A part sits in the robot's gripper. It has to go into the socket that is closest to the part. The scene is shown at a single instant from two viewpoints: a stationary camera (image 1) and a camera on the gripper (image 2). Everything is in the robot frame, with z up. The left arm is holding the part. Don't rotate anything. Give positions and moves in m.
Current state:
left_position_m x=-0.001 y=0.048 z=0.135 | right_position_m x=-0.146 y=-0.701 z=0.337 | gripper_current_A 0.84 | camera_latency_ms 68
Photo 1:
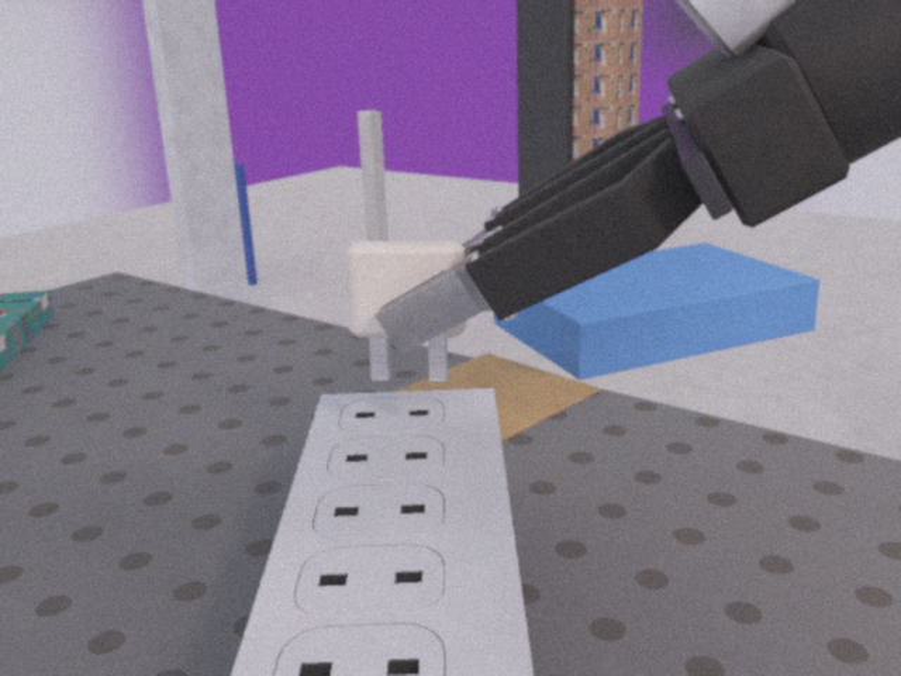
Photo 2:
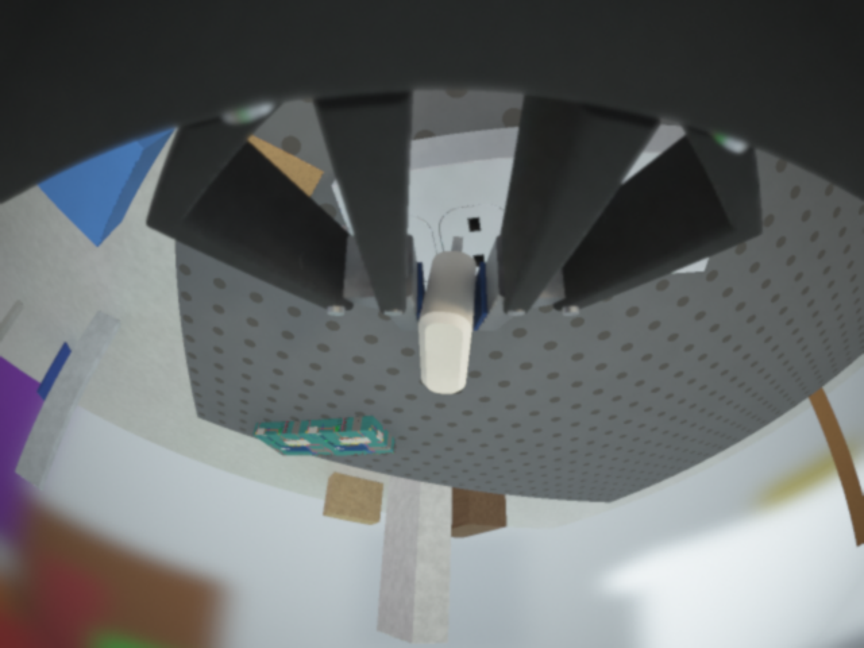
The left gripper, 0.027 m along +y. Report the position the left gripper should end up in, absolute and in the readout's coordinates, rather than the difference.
x=-0.001 y=0.075 z=0.135
